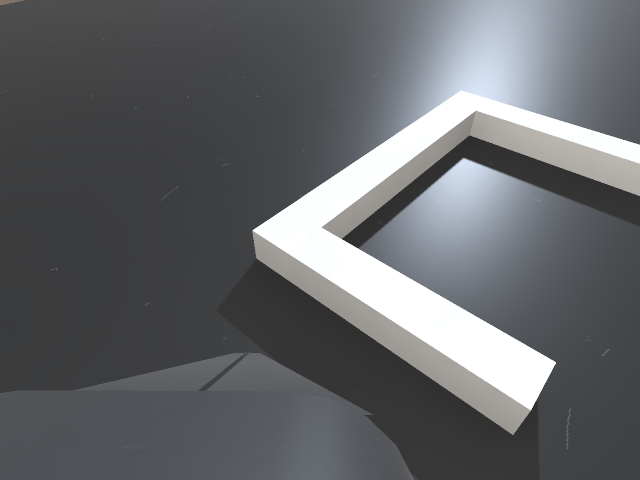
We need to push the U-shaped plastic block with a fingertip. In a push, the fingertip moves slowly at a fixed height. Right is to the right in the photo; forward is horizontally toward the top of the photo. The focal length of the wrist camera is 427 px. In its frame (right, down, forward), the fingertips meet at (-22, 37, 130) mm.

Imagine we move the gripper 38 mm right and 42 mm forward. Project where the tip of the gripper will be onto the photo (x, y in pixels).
(361, 262)

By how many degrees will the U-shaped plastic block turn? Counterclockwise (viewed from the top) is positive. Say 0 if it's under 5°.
0
